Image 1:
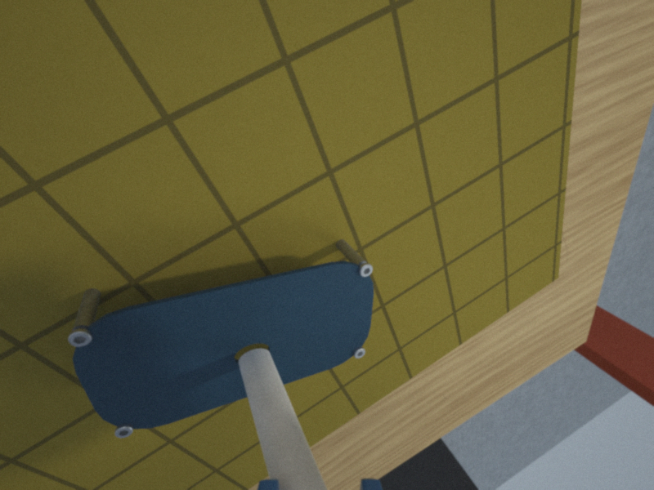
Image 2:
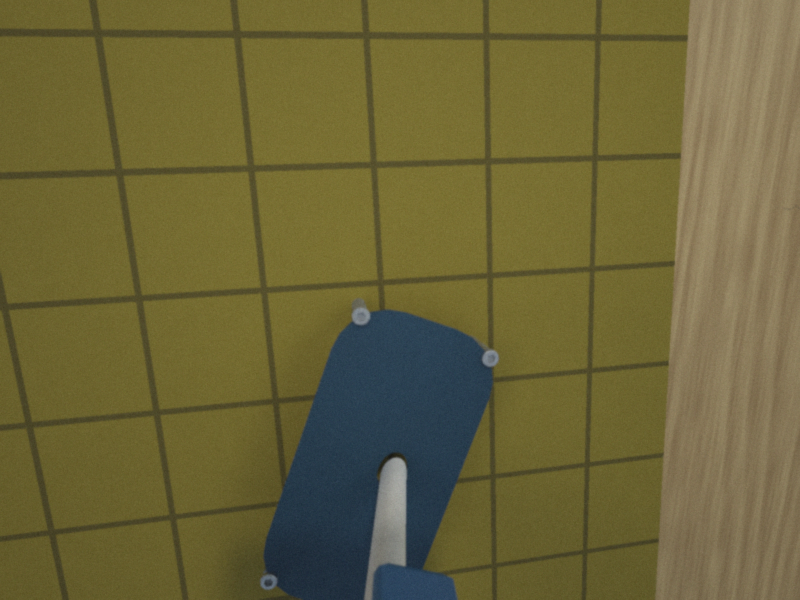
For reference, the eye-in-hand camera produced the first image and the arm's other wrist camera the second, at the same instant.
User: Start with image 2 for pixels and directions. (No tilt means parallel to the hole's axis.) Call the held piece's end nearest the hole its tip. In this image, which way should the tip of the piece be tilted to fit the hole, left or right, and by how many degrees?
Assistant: Left, 8 degrees

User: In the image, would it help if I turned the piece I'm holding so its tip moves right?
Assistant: No

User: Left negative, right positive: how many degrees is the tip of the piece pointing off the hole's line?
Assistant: 8°

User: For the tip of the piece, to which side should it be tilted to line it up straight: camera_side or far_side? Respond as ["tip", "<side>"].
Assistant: ["tip", "camera_side"]
